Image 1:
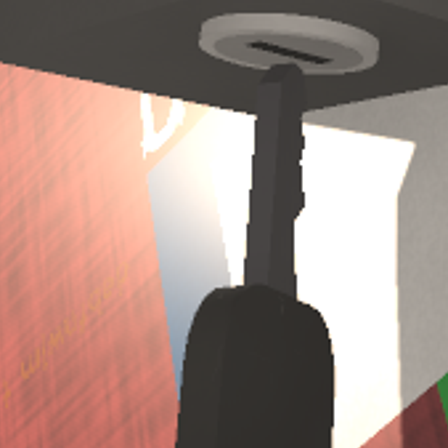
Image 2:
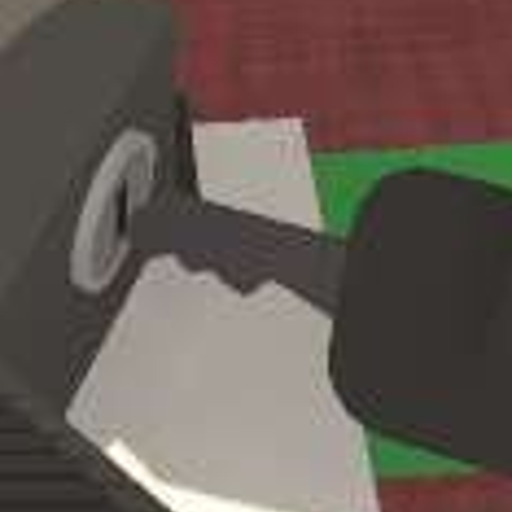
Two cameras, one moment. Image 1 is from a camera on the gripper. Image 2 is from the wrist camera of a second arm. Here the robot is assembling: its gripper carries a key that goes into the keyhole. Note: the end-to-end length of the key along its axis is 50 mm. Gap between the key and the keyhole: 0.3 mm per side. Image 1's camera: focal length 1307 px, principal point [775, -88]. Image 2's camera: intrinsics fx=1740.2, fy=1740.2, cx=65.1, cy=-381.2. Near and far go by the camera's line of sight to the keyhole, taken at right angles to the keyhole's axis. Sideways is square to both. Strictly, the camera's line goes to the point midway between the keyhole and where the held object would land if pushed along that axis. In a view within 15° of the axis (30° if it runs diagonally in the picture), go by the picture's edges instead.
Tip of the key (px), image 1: [287, 67]
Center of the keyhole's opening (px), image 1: [289, 52]
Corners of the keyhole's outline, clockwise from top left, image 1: [241, 45], [259, 40], [336, 60], [318, 64]
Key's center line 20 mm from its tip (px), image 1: [274, 266]
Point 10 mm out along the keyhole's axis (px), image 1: [275, 150]
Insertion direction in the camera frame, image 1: [0.01, -0.93, 0.36]
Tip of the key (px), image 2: [131, 223]
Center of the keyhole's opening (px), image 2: [121, 212]
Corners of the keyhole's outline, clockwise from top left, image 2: [126, 175], [127, 228], [116, 249], [114, 196]
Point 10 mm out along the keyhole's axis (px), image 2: [206, 248]
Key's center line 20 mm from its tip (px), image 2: [314, 275]
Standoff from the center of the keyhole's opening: 1.4 mm
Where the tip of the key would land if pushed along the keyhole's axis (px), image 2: [119, 218]
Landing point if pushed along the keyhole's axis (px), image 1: [289, 54]
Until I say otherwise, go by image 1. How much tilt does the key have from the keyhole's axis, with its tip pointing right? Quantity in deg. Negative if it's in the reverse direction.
-4
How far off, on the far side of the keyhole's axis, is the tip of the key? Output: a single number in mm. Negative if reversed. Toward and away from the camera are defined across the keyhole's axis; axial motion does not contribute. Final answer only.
0.6
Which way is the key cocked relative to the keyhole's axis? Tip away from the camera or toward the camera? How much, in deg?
6 deg away
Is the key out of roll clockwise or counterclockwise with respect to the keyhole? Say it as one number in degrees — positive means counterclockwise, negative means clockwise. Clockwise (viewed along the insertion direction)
-34
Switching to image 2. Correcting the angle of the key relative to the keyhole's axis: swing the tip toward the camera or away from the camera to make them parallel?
Away
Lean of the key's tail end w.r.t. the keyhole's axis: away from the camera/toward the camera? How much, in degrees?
4 deg away
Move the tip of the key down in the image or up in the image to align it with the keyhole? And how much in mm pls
0.6 mm up
